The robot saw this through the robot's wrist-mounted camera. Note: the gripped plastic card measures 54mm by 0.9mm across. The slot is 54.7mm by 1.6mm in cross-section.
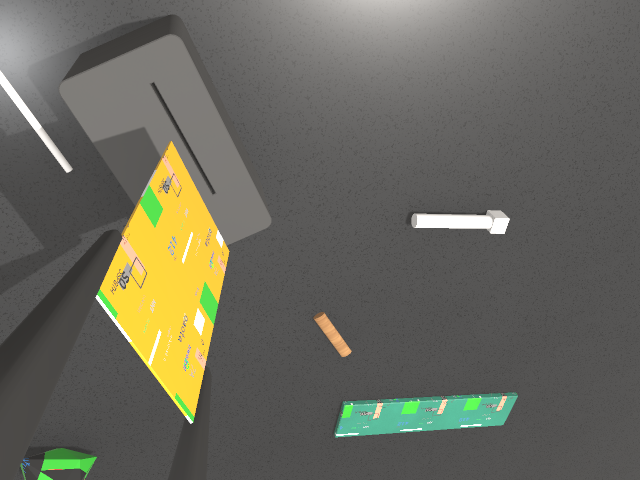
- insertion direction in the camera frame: [-0.22, -0.52, 0.83]
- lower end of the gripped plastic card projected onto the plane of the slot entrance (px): x=199, y=173
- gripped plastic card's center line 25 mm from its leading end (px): x=189, y=235
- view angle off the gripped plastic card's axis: 33°
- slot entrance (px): x=185, y=142
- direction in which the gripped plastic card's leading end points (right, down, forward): [-0.02, -0.57, 0.82]
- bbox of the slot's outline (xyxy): [151, 84, 215, 193]

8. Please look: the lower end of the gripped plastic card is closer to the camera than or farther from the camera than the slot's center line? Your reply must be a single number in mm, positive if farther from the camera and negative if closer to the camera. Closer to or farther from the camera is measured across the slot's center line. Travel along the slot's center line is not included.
14.6

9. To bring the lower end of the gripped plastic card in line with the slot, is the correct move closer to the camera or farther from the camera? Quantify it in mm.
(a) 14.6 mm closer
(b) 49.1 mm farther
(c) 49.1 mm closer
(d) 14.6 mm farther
a

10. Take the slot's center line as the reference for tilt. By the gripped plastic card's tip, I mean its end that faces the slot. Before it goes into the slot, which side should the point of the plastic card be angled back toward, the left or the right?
It should be angled back toward the left.

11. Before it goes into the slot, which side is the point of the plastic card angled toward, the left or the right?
It's angled toward the right.
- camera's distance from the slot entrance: 23.5 cm

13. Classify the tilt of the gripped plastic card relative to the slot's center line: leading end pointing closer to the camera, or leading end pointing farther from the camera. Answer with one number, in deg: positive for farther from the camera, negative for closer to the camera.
-4

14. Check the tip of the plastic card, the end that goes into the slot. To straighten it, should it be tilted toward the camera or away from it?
Away from it
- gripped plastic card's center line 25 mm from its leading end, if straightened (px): x=203, y=231
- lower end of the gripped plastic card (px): x=201, y=200
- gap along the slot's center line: 25.4 mm

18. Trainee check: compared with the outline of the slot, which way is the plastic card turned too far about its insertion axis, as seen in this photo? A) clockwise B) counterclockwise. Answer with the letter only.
A

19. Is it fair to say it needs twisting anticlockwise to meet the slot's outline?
Yes
